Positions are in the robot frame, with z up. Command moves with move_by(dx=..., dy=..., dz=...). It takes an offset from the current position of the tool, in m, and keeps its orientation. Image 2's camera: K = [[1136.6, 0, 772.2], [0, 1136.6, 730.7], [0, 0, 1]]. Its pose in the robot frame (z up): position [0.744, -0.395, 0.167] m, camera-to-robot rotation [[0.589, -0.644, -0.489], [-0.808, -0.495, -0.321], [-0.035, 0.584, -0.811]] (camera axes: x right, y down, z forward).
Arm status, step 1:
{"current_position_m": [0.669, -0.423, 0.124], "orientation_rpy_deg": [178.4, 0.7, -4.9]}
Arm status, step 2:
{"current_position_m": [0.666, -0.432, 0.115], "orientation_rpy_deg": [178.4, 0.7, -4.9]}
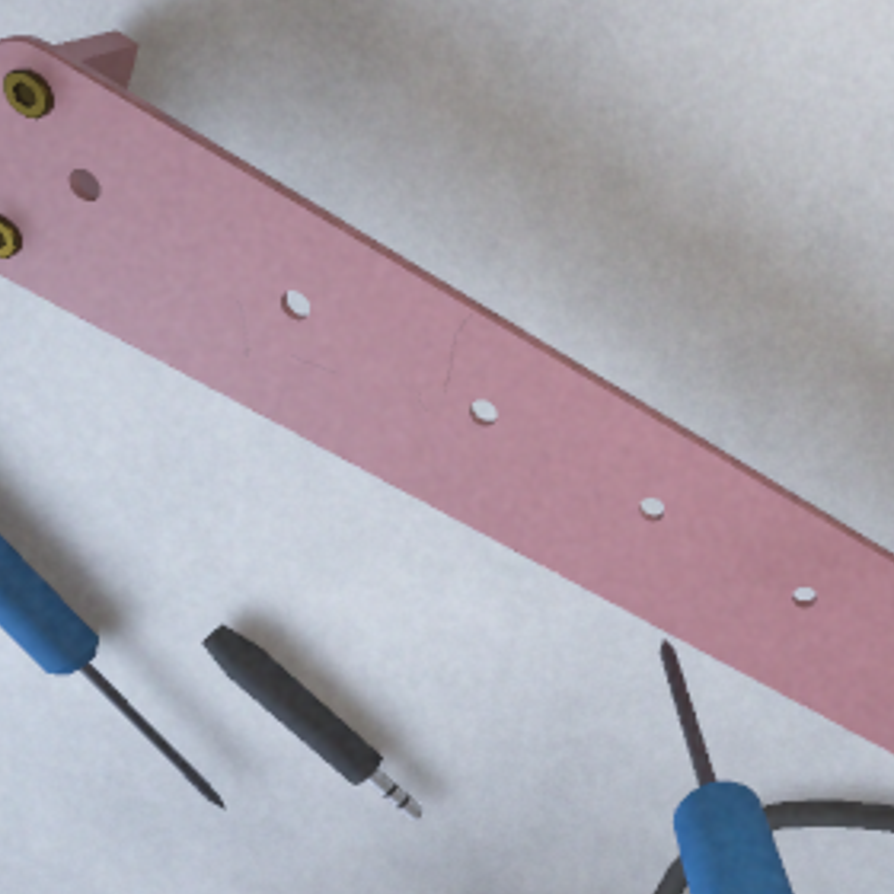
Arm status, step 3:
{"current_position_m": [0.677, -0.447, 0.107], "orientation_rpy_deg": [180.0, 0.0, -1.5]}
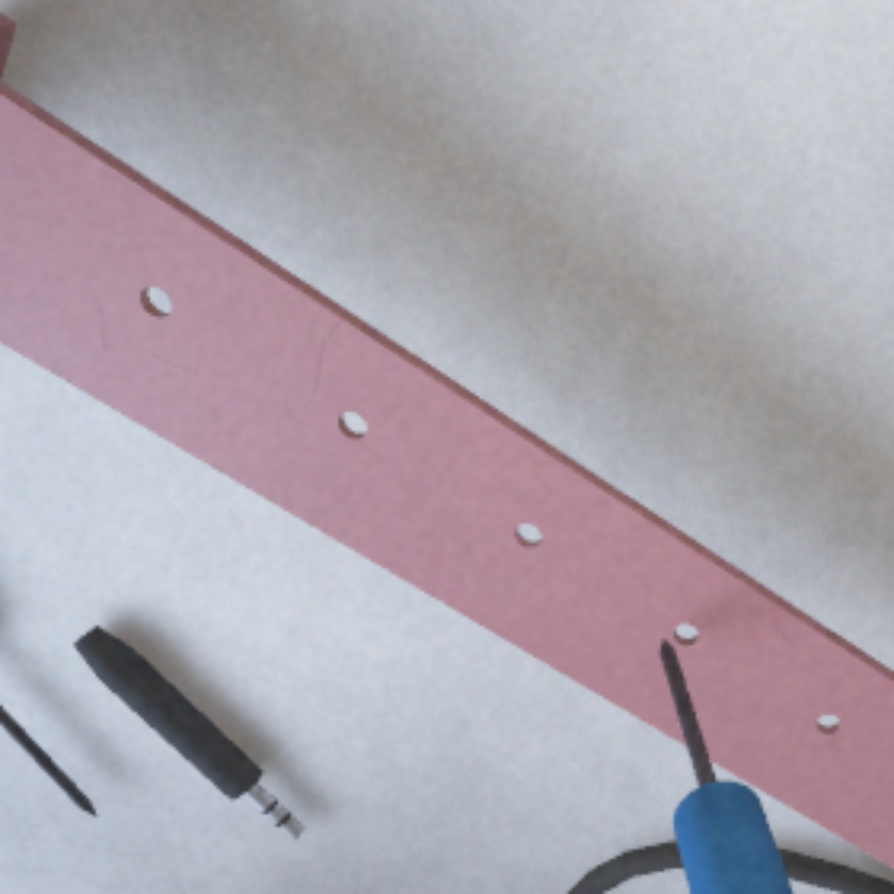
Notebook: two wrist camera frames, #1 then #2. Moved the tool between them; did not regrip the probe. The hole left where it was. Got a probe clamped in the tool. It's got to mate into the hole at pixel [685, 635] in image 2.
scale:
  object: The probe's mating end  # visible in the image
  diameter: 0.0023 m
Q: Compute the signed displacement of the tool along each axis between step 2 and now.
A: [0.011, -0.015, -0.008]
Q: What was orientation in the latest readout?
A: [180.0, 0.0, -1.5]
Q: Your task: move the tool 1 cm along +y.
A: move_by(dx=0.000, dy=0.010, dz=0.000)
